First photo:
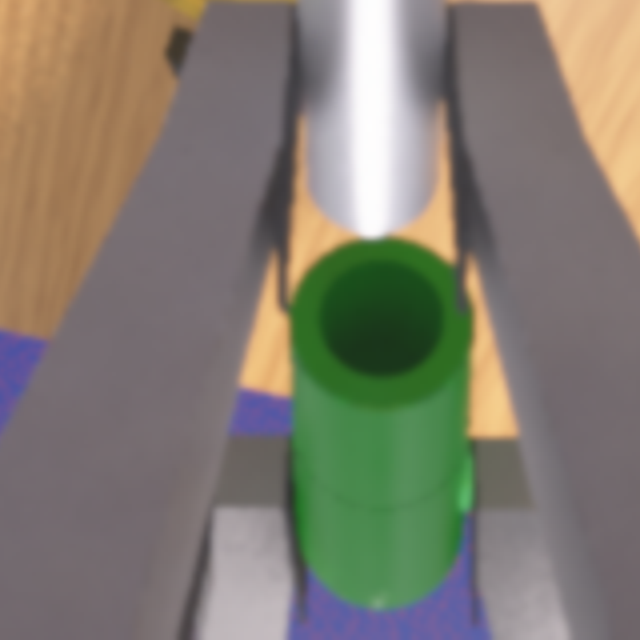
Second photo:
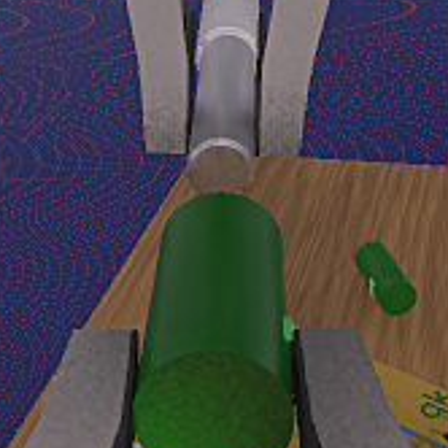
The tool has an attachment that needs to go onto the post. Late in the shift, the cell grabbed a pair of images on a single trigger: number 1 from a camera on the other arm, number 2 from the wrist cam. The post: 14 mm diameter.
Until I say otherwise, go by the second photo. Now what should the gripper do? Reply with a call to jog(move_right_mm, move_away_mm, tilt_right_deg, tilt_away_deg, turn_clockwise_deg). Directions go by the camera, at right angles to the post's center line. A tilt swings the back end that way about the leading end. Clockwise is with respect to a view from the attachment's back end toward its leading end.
jog(-1.1, -0.9, 0, 1, 0)
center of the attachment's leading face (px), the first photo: (381, 316)
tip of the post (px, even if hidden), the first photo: (372, 179)
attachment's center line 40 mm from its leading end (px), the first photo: (381, 497)
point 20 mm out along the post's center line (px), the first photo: (372, 291)
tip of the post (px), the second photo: (220, 171)
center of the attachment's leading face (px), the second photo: (221, 246)
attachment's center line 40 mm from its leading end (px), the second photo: (214, 394)
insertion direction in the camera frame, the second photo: [0.05, -0.36, 0.93]
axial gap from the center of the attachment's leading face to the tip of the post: 27 mm
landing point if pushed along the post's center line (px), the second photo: (225, 176)
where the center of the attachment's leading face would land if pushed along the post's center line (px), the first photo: (382, 171)
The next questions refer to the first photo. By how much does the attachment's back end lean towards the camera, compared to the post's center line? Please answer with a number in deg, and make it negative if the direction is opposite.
1.0
